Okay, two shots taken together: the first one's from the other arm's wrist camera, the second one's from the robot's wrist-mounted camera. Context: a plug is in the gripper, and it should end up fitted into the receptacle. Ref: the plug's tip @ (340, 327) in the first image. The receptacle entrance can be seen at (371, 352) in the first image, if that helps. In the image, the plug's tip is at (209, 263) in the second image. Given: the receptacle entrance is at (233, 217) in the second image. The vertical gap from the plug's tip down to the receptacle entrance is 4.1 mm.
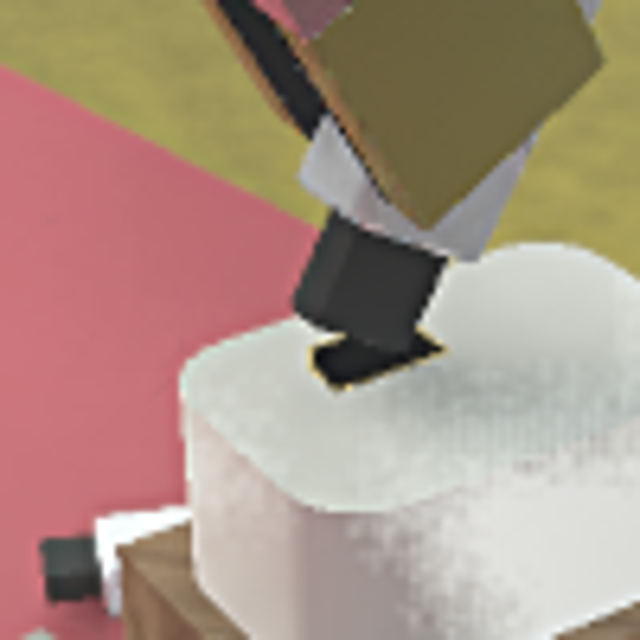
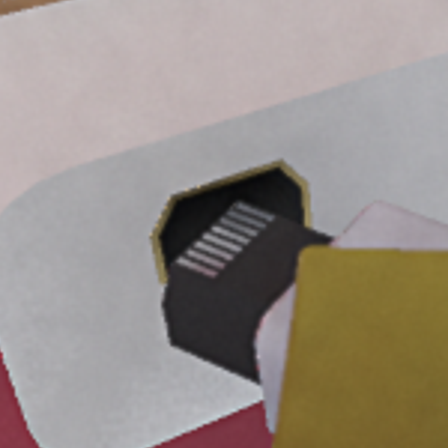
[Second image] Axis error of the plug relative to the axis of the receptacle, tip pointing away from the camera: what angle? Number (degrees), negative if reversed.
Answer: -8
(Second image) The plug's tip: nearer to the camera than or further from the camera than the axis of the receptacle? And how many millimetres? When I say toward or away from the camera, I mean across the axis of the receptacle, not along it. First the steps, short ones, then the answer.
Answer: The second image: tip at (209, 263), receptacle at (233, 217)
The first image: tip at (340, 327), receptacle at (371, 352)
Let g be the gap along the axis, d the offset away from the second image's camera, and s the offset to the right in the second image
s ≈ -3.5 mm
In the second image it looks 2.2 mm out along the axis: 0.71 g + 0.71 d + 0.02 s = 2.2
In the first image it looks 2.5 mm out along the axis: 0.86 g - 0.35 d + 0.38 s = 2.5
Solving: g = 4.1 mm, d = -0.9 mm
Answer: 0.9 mm nearer
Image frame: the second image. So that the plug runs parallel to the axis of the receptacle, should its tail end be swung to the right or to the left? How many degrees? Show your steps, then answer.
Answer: Tip at (209, 263)
10 mm back along its center line: (312, 306)
If it were straight, that would be at (257, 346)
The difference has a component of 68.2 px to the right
At about 13.31 px/mm, that's 68.2 / 13.31 = 5.1 mm
Its tail end leans asin(5.1 / 10) = 31° that way, so its tip points to the left
Answer: 31° left
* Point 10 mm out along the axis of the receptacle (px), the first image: (369, 263)
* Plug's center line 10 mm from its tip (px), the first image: (382, 234)
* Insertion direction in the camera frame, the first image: [0.03, 0.72, 0.69]
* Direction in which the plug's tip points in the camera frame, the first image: [-0.41, 0.83, 0.38]
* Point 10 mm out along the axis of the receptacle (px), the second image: (280, 293)
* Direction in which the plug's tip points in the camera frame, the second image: [-0.89, -0.30, 0.33]
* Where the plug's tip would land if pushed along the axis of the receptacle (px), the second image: (191, 233)
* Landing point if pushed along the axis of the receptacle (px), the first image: (341, 363)
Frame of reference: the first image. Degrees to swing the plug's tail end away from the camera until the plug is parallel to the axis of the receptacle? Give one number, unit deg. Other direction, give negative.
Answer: -19
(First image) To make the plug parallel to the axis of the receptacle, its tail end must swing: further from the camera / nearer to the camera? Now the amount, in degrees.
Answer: 19° nearer
